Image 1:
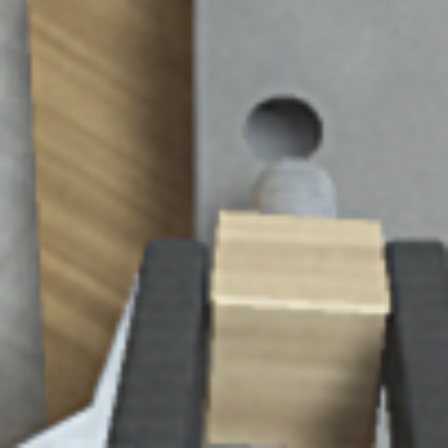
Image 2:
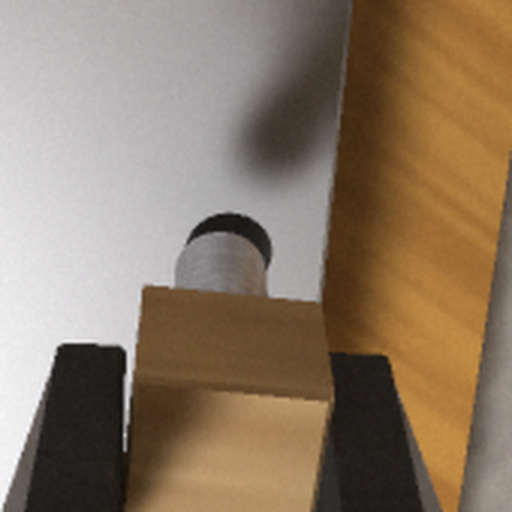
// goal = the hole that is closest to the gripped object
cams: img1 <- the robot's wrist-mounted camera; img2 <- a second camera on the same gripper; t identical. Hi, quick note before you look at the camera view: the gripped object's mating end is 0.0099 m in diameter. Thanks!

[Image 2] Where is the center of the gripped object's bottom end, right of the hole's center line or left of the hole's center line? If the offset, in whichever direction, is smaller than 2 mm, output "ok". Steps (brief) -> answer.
Tip at [220, 269], hole at [228, 252]
Gap along the axis ≈ 9.3 mm
Pushed straight in, it lands at [219, 227]
Its miss has a component of 8.5 px left
Scale that way ≈ 8.57 px/mm
Offset = 8.5 / 8.57 = 1.0 mm
So: ok
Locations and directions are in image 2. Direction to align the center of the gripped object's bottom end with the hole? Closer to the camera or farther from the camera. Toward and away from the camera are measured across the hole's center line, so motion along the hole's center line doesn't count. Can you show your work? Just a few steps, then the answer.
Image 2: tip at [220, 269], hole at [228, 252]
Image 1: tip at [293, 191], hole at [283, 131]
Let g be the gap along the axis, d the offset away from image 2's camera, and s the offset to the right in image 2
s ≈ -1.0 mm
In image 2 it looks 1.8 mm out along the axis: 0.5 g + 0.87 d + 0.01 s = 1.8
In image 1 it looks 7.2 mm out along the axis: 0.48 g - 0.88 d + 0.06 s = 7.2
Solving: g = 9.2 mm, d = -3.2 mm
So: Farther
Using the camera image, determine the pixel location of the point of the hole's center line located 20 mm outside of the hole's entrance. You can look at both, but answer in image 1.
[283, 218]
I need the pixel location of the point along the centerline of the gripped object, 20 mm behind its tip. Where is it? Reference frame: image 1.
[294, 293]
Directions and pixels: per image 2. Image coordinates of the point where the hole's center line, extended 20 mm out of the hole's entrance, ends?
[231, 351]
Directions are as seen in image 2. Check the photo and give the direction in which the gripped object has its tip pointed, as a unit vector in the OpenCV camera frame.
[0.00, -0.30, 0.95]
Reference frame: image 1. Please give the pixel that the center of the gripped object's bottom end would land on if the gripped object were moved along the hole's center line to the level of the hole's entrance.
[292, 153]
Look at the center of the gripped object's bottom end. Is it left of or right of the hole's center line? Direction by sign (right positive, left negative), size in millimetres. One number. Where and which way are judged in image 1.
1.2
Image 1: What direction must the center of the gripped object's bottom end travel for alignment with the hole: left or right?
Left
